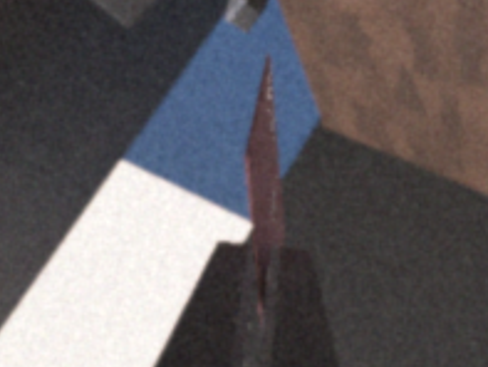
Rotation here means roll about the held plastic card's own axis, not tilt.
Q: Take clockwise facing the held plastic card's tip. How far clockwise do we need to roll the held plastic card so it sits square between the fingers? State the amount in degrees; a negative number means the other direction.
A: -11
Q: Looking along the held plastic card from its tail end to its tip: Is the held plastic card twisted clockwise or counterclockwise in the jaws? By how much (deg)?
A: Counterclockwise, 11°
